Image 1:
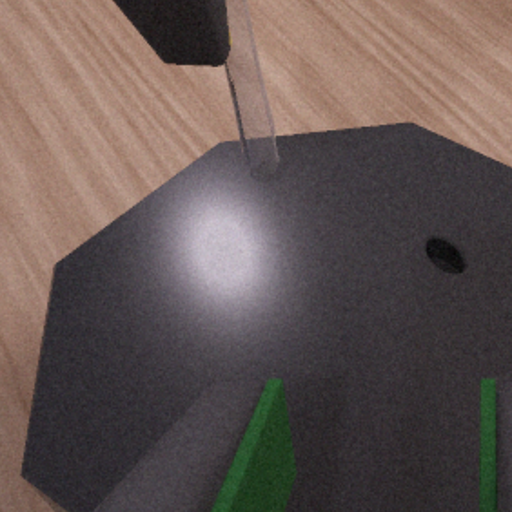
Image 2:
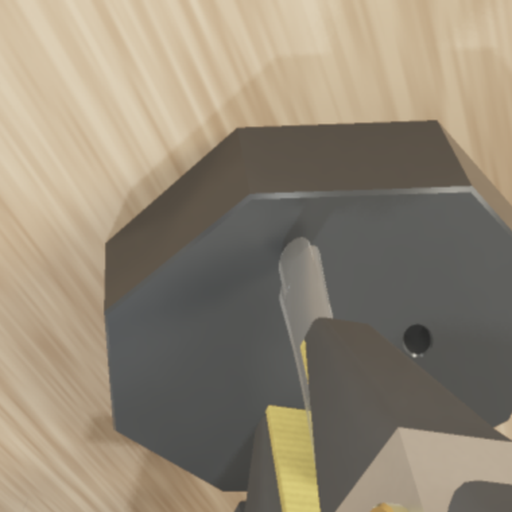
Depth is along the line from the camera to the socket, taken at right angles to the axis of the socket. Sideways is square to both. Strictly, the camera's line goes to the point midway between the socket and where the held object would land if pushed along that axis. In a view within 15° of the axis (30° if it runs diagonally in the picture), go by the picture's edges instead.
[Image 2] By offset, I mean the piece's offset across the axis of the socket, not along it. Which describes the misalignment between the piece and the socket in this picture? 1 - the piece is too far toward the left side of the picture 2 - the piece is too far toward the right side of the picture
1

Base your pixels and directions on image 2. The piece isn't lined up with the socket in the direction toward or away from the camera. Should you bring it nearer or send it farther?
Farther

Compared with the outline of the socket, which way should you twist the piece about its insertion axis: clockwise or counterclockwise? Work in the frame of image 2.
Twist it counterclockwise.
